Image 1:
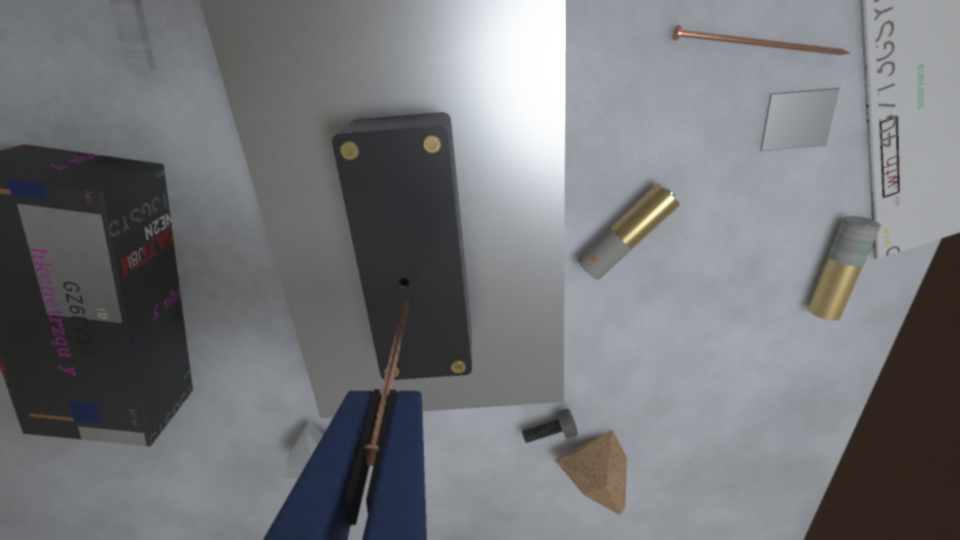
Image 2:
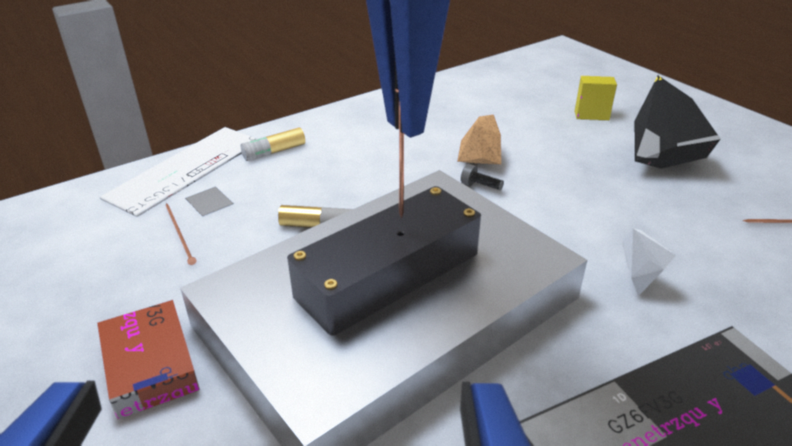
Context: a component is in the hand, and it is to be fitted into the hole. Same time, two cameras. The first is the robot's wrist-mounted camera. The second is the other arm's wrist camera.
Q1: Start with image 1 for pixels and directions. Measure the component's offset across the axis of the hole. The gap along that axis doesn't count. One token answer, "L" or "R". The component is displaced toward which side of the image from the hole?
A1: R

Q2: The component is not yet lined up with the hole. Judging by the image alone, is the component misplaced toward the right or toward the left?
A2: Toward the right

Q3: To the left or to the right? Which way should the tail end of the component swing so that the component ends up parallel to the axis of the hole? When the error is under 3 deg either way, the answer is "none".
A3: none

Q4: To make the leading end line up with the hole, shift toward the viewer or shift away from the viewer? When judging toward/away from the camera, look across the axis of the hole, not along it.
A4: toward

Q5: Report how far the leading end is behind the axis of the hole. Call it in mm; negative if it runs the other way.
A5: 1.3

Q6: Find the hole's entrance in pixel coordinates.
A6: (403, 283)

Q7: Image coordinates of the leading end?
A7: (407, 298)

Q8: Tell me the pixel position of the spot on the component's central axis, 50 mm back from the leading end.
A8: (386, 391)

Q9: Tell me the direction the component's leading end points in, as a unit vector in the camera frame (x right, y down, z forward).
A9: [-0.01, -0.45, 0.89]

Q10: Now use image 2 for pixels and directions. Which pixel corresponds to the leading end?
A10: (401, 218)

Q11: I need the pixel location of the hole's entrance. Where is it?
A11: (400, 233)

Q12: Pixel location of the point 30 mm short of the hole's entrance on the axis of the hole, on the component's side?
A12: (400, 184)

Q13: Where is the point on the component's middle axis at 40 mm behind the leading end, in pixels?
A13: (401, 150)

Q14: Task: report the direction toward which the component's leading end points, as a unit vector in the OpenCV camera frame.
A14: [0.00, 0.80, 0.60]

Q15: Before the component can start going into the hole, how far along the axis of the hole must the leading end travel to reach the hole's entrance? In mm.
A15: 7.7 mm

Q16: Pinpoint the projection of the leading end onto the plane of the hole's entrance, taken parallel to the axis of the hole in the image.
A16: (401, 230)

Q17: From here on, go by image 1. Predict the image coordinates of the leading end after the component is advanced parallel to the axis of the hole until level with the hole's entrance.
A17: (409, 287)

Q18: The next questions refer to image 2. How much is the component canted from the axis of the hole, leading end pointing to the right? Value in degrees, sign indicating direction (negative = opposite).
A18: 0
